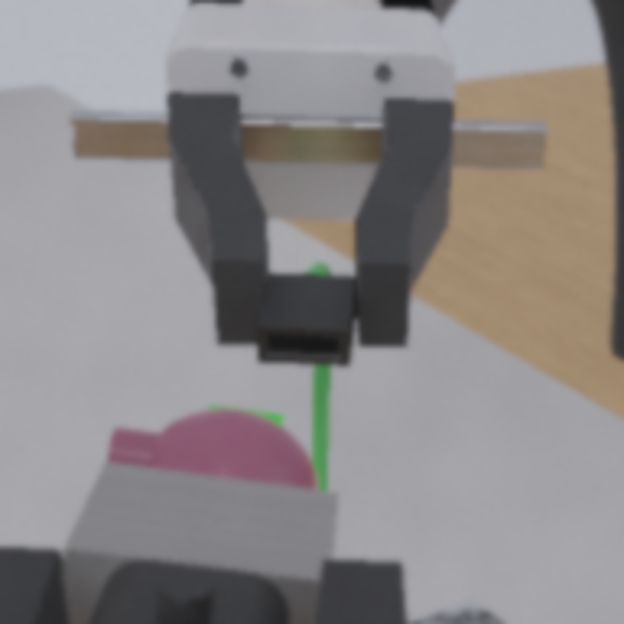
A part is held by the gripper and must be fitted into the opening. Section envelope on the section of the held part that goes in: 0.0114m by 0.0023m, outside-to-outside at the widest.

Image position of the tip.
(246, 415)

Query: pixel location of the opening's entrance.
(303, 346)

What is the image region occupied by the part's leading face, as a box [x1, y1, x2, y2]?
[211, 404, 282, 427]

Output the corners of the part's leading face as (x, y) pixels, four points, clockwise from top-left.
(212, 404), (282, 414), (281, 427), (211, 417)

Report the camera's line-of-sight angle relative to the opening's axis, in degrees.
24

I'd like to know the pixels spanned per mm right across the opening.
6.0

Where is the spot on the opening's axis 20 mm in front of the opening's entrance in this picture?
(292, 399)

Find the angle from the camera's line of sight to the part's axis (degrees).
22

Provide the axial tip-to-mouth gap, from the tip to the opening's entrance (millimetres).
24.5

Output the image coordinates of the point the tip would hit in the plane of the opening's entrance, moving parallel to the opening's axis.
(263, 349)

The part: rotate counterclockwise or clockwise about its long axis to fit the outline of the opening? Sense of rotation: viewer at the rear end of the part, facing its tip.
counterclockwise

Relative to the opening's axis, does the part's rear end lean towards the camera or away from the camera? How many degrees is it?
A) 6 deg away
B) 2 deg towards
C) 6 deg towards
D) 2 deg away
C

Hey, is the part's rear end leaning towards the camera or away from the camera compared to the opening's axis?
towards

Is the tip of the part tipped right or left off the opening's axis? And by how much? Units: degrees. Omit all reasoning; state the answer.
0 deg

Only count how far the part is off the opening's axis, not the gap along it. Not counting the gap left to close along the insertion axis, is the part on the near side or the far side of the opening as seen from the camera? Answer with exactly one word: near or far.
far
